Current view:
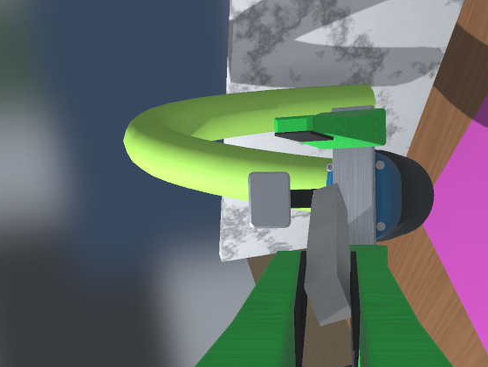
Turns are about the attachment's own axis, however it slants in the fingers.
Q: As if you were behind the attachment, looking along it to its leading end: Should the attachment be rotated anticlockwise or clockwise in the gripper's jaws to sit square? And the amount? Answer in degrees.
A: 19° clockwise
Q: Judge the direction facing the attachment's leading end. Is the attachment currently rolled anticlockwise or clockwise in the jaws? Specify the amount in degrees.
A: 19° clockwise
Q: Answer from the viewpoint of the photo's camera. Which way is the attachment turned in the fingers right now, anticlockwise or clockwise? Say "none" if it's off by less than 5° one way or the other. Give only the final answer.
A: anticlockwise
